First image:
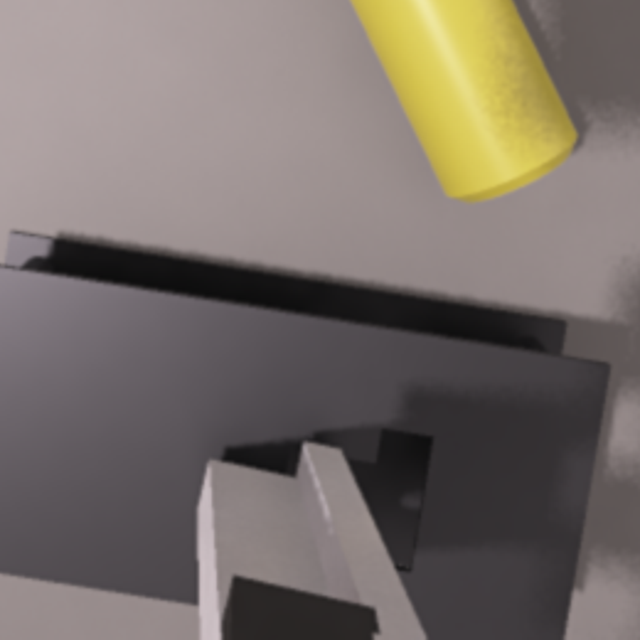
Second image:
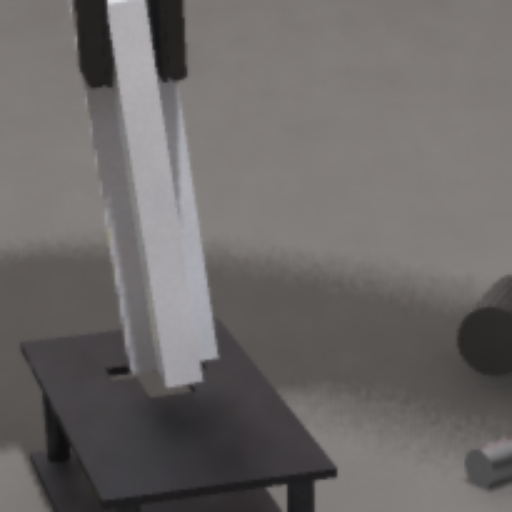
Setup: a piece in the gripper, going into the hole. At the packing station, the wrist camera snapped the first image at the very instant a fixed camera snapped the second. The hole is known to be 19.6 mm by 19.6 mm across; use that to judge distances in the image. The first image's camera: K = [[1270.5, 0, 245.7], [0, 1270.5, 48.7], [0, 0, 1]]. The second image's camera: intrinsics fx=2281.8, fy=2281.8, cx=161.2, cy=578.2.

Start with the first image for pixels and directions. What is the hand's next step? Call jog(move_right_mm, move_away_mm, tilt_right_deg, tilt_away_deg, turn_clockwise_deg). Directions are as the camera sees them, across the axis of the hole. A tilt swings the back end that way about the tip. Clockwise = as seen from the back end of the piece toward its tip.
jog(12.3, 2.8, -4, 4, -4)
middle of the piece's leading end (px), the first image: x=265, y=498
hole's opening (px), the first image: x=353, y=493
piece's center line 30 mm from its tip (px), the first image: x=281, y=578
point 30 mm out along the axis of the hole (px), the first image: x=373, y=589
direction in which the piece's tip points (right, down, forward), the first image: [-0.04, 0.05, 1.00]
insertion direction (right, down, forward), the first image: [0.01, -0.03, 1.00]
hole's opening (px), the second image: x=162, y=378
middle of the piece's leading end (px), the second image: x=178, y=371
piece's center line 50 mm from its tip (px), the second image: x=138, y=118
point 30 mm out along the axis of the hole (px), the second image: x=154, y=233
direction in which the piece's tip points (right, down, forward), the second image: [0.15, 0.90, 0.40]
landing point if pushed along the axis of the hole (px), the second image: x=179, y=398
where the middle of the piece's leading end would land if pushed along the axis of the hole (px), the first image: x=264, y=483
